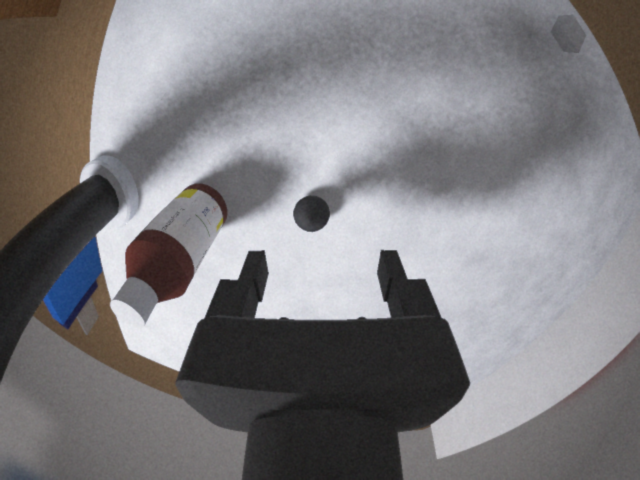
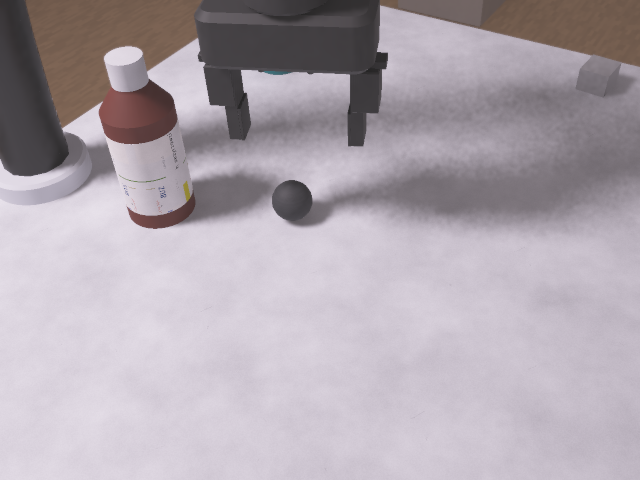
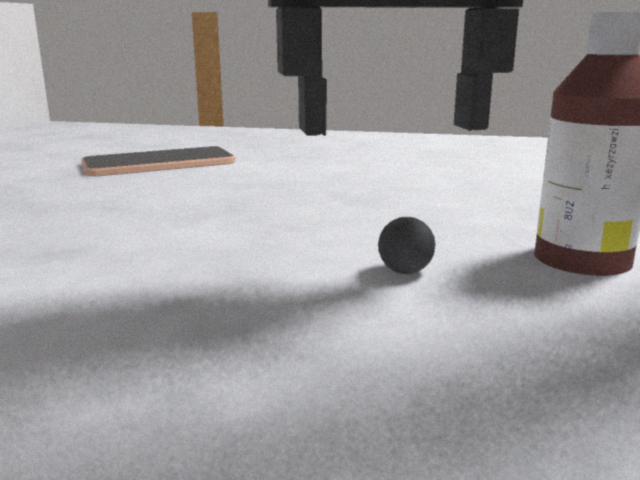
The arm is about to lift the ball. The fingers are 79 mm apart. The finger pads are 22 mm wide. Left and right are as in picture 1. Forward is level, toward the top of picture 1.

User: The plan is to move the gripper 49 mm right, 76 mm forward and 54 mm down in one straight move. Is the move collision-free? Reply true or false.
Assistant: true

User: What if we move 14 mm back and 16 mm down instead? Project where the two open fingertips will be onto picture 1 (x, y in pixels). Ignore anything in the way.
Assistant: [272, 262] and [372, 262]

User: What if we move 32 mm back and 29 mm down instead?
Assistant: [277, 268] and [368, 268]
